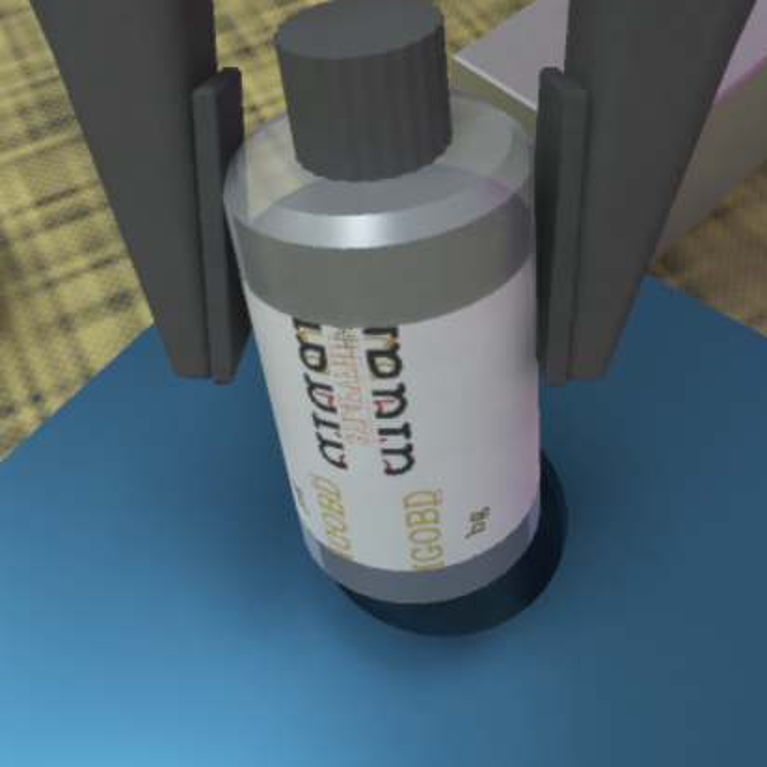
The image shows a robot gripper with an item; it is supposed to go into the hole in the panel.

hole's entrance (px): (439, 508)
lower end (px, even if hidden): (420, 513)
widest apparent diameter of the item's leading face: 205 px
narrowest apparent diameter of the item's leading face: 158 px
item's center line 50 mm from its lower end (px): (378, 182)
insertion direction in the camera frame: [0.01, 0.59, 0.81]
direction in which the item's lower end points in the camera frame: [0.12, 0.79, 0.60]
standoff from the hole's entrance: 9.5 mm
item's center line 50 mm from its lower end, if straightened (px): (436, 280)
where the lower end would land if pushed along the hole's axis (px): (418, 541)
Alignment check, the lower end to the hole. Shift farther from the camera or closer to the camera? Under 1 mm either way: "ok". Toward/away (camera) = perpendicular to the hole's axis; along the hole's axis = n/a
farther
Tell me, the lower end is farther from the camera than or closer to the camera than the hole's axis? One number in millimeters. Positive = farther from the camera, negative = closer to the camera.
-5.3
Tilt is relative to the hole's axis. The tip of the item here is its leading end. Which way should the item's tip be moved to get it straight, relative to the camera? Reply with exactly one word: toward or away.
away
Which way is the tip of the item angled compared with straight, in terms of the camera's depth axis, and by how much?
Toward the camera, 16°
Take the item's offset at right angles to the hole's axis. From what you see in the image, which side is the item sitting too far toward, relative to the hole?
The left
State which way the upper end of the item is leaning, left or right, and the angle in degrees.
Left, 8 degrees
